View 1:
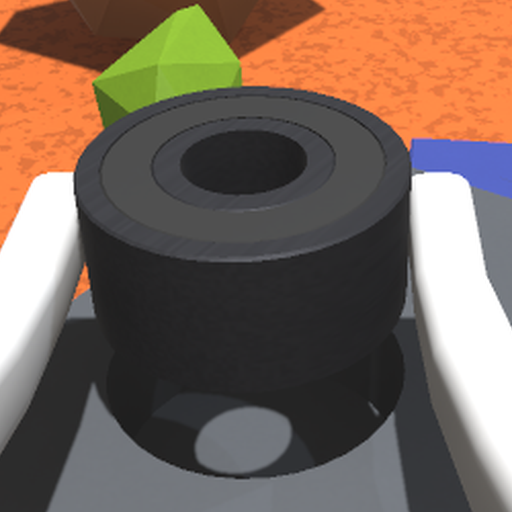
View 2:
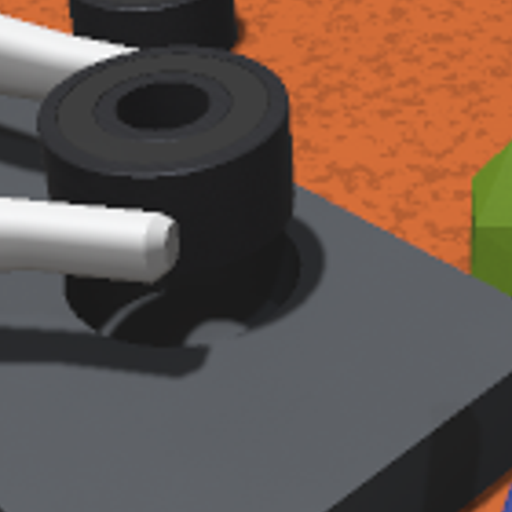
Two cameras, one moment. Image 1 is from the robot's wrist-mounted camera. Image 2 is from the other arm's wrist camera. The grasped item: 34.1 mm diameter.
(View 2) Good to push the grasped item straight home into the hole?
Yes. It's lined up and straight, so push it straight in.
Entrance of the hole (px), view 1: (256, 366)
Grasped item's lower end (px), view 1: (251, 285)
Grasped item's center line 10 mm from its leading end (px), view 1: (246, 209)
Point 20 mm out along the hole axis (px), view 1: (247, 224)
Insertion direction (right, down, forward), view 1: [0.00, 0.83, 0.57]
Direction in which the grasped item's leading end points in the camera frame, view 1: [0.00, 0.83, 0.57]
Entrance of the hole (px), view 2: (182, 270)
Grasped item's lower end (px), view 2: (174, 203)
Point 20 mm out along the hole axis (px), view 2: (168, 154)
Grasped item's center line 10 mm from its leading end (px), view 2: (167, 142)
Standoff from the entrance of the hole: 11.9 mm
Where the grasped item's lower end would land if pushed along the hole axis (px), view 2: (182, 270)
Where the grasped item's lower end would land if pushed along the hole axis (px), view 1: (256, 366)
